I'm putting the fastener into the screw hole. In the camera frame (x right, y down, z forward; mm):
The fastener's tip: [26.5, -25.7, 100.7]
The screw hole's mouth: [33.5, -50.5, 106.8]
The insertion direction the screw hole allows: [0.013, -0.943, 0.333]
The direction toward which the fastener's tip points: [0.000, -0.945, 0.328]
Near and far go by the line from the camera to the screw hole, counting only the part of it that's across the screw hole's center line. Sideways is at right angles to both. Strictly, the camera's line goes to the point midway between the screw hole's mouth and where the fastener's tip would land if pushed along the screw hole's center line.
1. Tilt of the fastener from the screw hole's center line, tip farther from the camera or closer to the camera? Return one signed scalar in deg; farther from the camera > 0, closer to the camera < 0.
-1
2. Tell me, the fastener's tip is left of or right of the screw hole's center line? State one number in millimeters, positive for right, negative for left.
-7
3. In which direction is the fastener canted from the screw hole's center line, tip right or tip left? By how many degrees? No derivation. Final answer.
1° left
